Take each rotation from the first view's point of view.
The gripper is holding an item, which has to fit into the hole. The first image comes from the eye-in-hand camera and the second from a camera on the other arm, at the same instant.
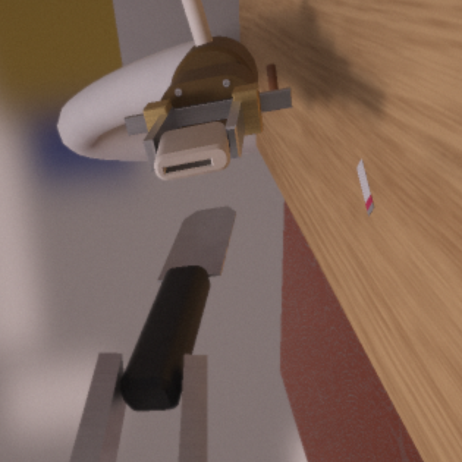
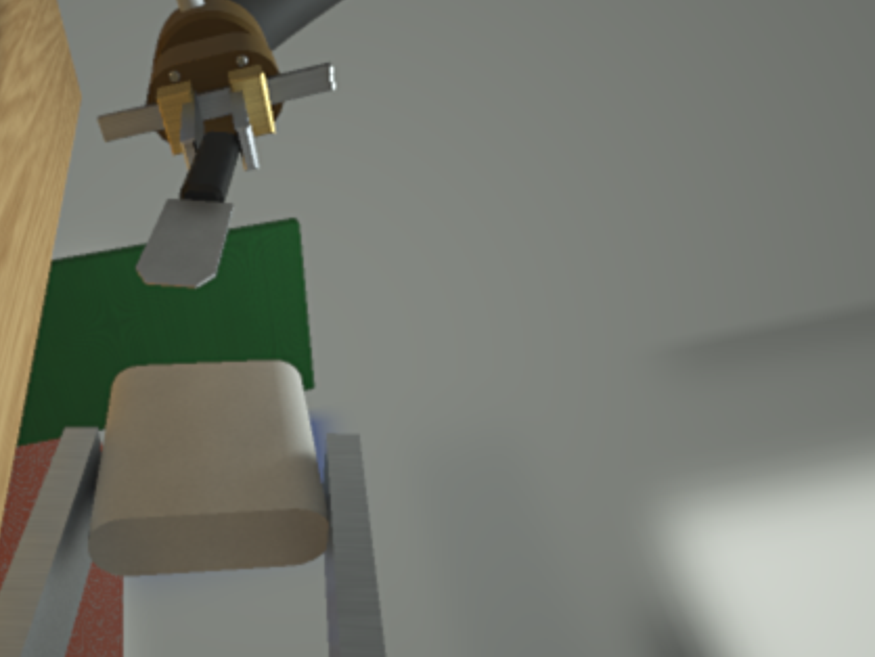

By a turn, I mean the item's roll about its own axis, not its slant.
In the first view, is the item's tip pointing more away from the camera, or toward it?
Away

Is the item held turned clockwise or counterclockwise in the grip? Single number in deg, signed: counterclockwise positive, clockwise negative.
14

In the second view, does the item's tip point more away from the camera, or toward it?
Toward

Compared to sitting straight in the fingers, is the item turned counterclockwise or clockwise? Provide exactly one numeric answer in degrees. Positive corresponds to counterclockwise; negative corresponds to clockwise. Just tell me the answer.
14
